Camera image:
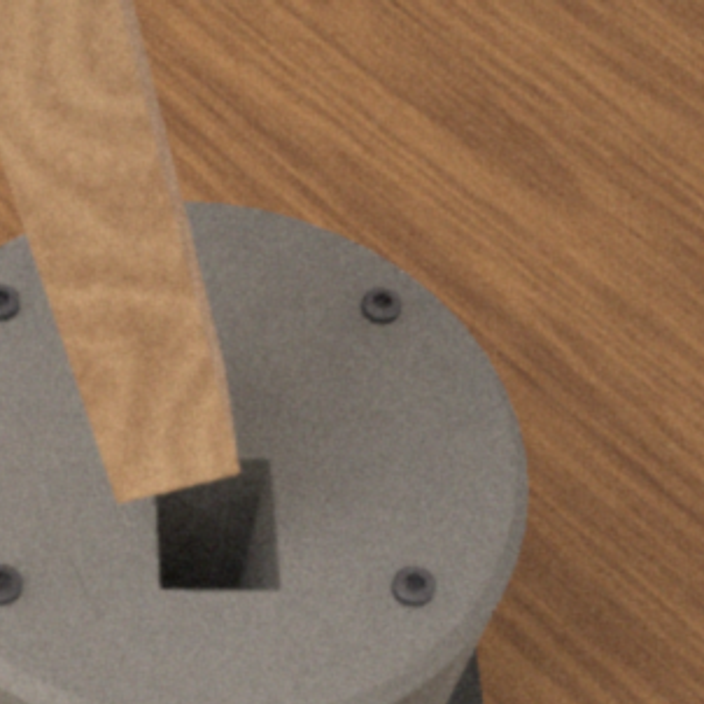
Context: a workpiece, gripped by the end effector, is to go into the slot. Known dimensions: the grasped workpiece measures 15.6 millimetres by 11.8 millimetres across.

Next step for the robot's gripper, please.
Tilt the workpiece's rear end 20.6 degrees right and 9.8 degrees to the near side, pivoting on its leading end. Turn it 2.5 degrees clockwise, as seen from its rear end. Move the workpiece 5.8 mm right. Then slide it straight in.
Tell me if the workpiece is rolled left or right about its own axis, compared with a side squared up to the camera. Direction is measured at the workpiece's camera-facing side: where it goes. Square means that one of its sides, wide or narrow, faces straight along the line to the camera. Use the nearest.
left
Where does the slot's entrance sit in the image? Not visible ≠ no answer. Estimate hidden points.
[216, 523]
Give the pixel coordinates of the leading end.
[173, 439]
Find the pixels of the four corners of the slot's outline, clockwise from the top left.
[153, 458], [270, 459], [281, 590], [159, 590]
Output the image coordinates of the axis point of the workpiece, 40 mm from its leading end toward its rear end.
[58, 44]
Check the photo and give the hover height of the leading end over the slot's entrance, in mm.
11.9 mm
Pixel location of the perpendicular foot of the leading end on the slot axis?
[231, 451]
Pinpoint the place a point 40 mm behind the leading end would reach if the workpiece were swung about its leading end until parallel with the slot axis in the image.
[228, 98]
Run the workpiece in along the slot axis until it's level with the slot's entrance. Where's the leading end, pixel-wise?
[161, 512]
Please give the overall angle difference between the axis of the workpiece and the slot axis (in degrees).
22.7 degrees
